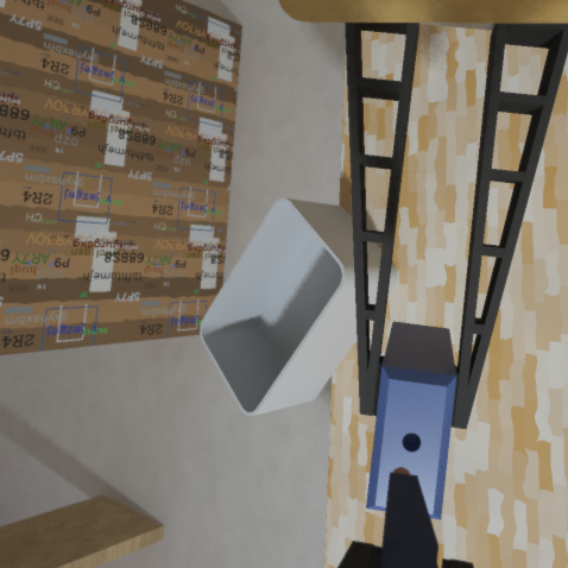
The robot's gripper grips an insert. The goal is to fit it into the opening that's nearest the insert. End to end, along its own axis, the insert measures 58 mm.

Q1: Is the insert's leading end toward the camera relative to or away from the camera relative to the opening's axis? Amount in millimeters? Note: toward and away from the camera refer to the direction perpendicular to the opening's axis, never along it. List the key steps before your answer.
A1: Tip at (401, 477), opening at (411, 442)
Gap along the axis ≈ 21.7 mm
Pushed straight in, it lands at (404, 433)
Its miss has a component of 7.9 px toward the camera
Scale that way ≈ 3.99 px/mm
Offset = 7.9 / 3.99 = 2.0 mm
Final answer: 2.0 mm toward
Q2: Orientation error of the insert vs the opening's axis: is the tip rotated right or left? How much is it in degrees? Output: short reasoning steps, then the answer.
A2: Tip at (401, 477)
20 mm back along its center line: (404, 529)
If it were straight, that would be at (396, 533)
The difference has a component of 8.1 px right
At about 5.5 px/mm, that's 8.1 / 5.5 = 1.5 mm
Its back end leans asin(1.5 / 20) = 4° that way, so its tip points left
Final answer: 4° left
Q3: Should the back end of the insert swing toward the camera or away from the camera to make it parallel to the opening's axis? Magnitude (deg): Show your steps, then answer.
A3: If it were straight, the insert would be seen about 27° from end-on
It's seen about 24° from end-on
Its back end leans 27 - 24 = 3° toward the camera, so its tip points away from the camera
Final answer: 3° away
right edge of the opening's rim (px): (421, 443)
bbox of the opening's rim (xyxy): [402, 432, 421, 452]
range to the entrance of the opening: 16.2 cm
